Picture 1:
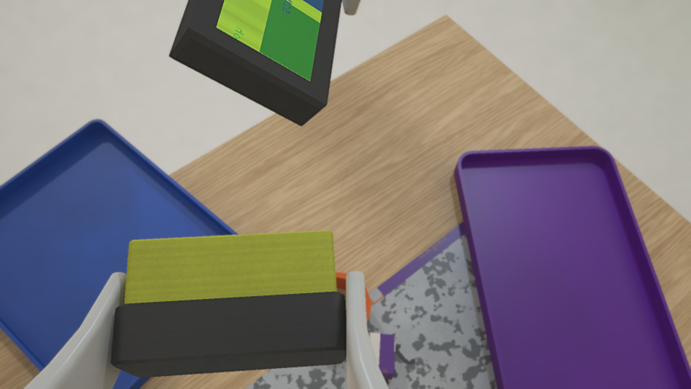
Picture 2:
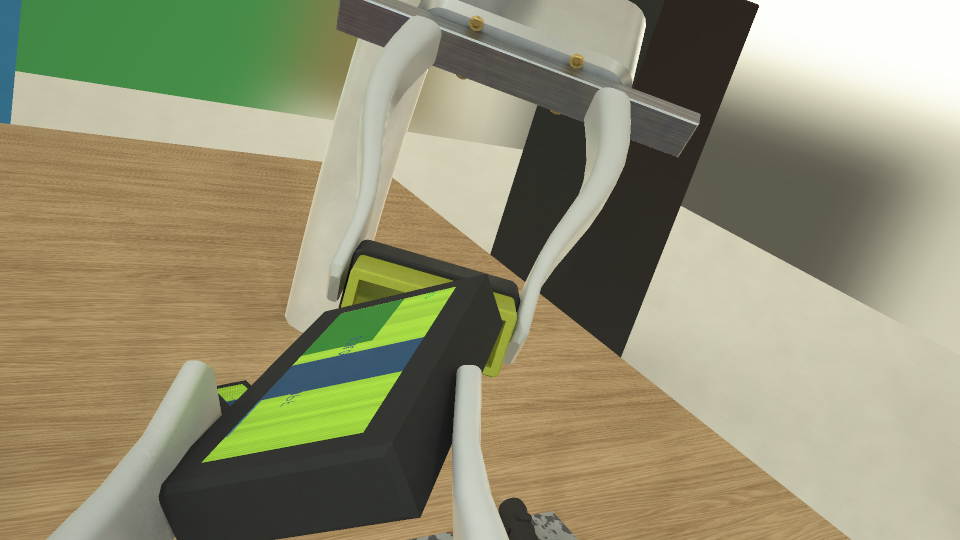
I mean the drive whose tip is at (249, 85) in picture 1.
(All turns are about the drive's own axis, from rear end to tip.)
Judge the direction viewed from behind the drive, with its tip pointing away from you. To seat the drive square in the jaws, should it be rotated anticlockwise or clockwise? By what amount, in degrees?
Clockwise, 18 deg

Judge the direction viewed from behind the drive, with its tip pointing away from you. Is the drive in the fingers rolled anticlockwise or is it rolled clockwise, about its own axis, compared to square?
Anticlockwise

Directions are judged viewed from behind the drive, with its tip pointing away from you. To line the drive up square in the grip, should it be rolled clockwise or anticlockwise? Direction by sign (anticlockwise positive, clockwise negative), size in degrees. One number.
-18
